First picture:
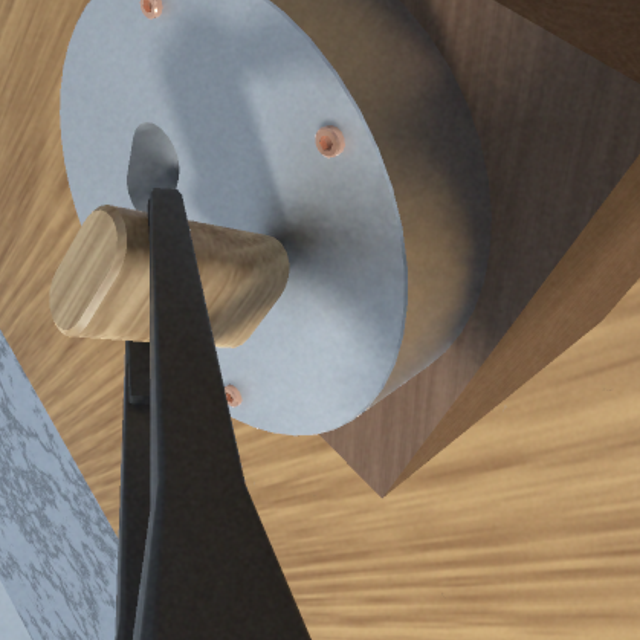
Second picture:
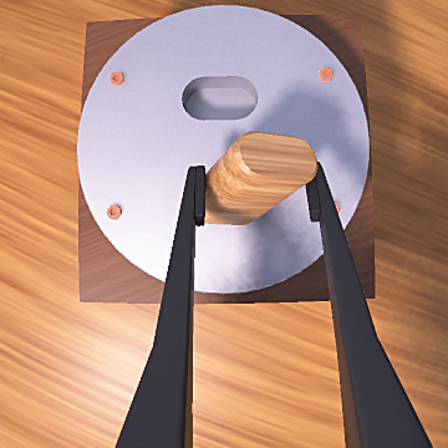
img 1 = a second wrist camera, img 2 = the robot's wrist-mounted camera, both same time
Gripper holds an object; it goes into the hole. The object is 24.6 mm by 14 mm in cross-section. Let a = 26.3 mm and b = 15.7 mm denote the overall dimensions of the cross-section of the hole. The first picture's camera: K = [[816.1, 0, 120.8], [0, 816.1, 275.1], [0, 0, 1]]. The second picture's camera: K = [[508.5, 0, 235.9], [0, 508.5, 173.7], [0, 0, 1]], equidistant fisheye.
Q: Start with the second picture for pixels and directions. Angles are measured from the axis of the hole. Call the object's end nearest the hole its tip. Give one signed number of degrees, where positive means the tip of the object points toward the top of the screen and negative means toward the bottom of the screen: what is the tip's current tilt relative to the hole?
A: -16
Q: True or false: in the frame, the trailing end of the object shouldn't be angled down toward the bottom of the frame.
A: False
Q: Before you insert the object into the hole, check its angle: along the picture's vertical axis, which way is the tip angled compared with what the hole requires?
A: Down
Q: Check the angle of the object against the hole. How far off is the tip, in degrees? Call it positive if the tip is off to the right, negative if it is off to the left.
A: -24°
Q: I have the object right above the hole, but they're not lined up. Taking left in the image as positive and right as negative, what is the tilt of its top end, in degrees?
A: -24°
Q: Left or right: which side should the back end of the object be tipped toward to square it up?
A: Left
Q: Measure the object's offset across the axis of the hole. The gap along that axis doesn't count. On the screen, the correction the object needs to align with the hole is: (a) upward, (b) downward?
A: (a) upward
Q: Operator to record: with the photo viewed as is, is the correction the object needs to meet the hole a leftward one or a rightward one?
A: Leftward
